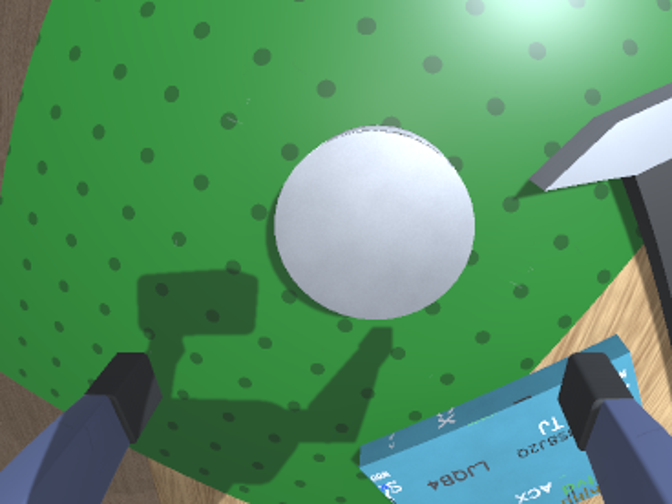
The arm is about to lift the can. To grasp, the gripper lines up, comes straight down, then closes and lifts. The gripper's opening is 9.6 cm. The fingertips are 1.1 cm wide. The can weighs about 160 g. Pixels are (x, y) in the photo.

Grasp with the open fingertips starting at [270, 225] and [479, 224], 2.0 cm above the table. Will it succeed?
Yes.
